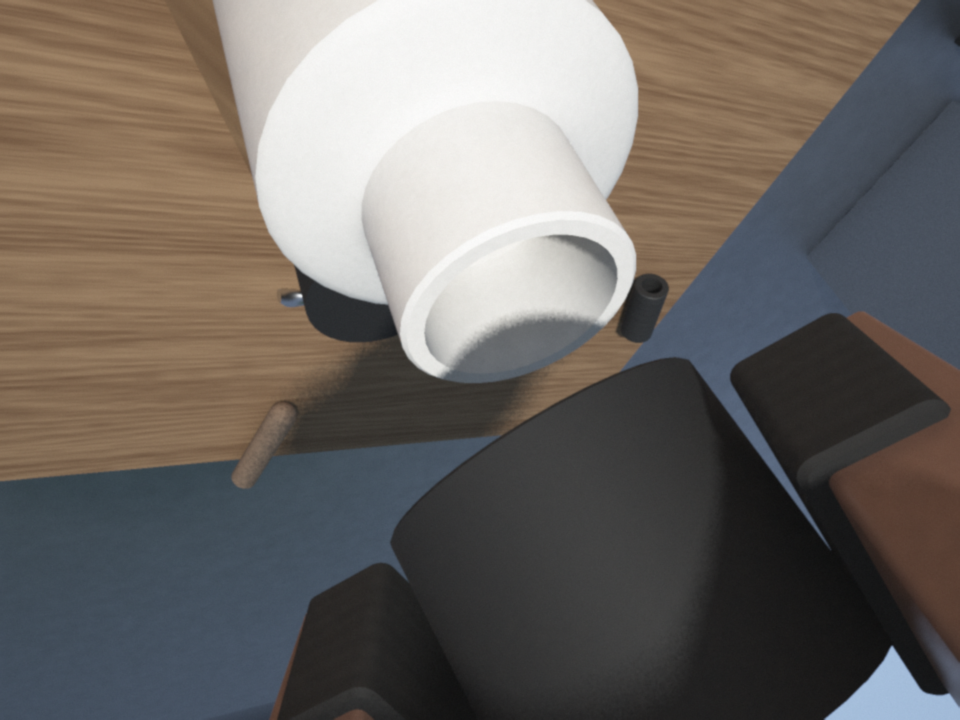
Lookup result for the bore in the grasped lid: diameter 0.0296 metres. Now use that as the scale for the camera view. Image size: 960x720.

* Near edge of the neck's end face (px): (493, 237)
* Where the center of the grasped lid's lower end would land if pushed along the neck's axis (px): (483, 317)
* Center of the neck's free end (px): (522, 310)
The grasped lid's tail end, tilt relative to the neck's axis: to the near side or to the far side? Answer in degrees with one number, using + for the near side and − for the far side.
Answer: -12
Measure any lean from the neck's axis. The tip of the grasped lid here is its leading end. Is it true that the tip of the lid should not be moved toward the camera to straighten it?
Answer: Yes
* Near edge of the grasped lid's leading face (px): (526, 419)
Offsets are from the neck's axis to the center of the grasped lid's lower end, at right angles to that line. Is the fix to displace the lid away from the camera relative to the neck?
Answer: Yes
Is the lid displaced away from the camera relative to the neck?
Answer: No
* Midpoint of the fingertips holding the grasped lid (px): (616, 562)
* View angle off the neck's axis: 55°
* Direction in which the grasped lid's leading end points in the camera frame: [-0.49, -0.80, 0.35]
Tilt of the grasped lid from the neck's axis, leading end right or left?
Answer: Left
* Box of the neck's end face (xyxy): [407, 219, 633, 382]
